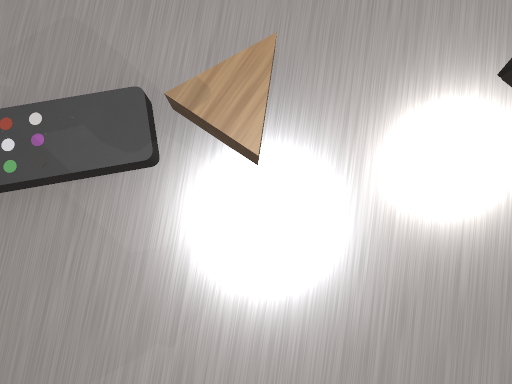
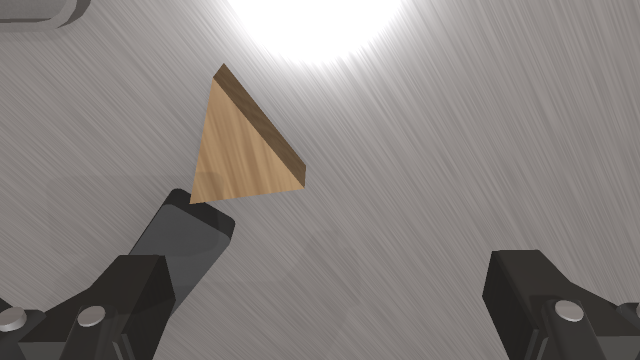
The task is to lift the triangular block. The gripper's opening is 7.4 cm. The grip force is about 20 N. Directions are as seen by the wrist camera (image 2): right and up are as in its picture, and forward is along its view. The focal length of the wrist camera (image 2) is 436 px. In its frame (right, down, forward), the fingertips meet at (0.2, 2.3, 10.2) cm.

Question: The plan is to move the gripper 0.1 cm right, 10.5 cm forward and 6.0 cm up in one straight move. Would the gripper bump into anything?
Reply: Yes

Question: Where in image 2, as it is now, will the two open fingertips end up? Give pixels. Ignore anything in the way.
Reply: (247, 103) and (403, 100)

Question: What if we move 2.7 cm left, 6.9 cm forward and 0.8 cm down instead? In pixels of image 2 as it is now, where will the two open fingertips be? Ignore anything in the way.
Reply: (162, 258) and (350, 255)

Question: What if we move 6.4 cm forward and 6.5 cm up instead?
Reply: (228, 70) and (421, 66)

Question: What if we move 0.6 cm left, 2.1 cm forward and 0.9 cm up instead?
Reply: (175, 230) and (436, 226)

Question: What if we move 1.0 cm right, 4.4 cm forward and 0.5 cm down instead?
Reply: (245, 262) and (465, 259)
